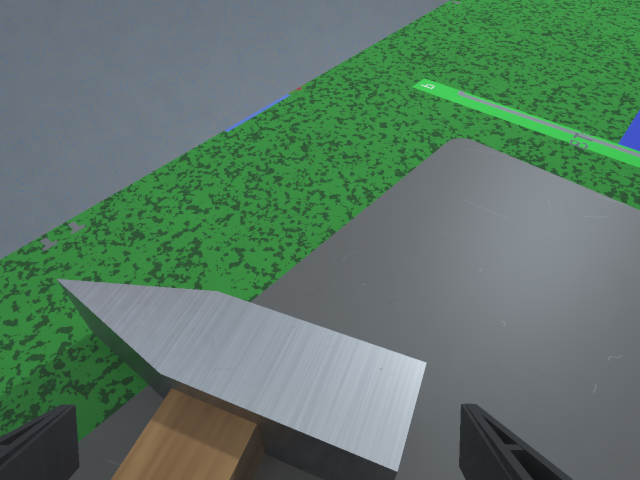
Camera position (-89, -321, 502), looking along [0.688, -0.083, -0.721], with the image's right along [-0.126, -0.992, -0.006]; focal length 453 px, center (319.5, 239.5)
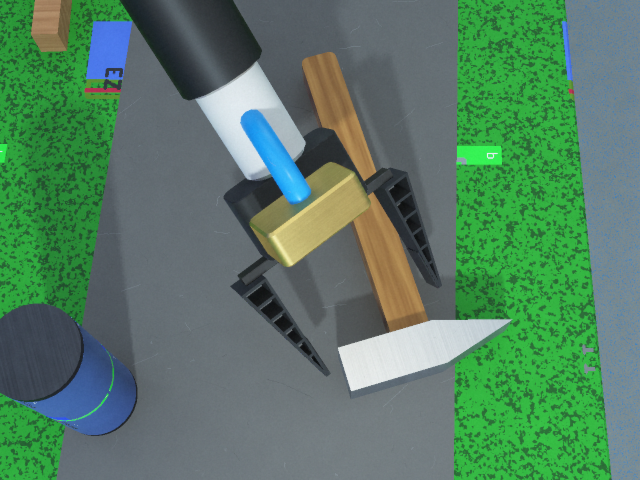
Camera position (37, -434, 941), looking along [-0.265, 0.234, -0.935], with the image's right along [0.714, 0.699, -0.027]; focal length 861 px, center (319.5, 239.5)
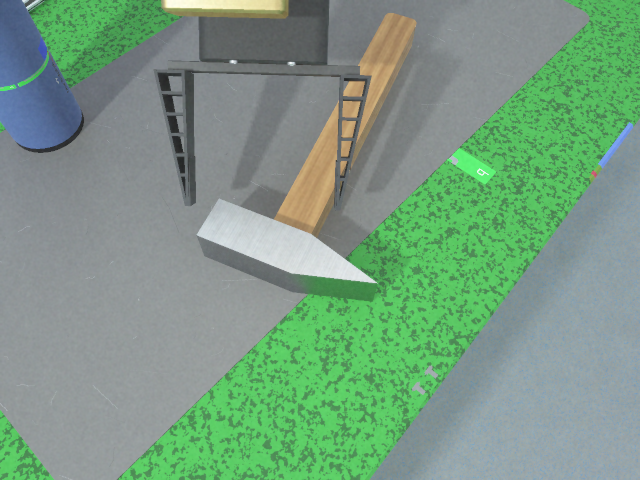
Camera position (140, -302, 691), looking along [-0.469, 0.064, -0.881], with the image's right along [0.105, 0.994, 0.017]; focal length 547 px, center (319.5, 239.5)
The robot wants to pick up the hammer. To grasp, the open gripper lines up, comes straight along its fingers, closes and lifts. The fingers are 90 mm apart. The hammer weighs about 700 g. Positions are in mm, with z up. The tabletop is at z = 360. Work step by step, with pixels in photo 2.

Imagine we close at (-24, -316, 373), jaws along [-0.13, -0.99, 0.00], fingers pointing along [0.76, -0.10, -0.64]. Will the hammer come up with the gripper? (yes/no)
Open fingertips: (348, 402) and (451, 319)
Their height above the table: 13 mm
Way in: clear.
The fingers overlap it by 31 mm from their tips.
Width at the pads: 82 mm
Once gripped, the pads press on it about 20° from head-on.
Weight: about 700 g
Center of mass: (404, 334)
The pads can hold that.
Answer: yes
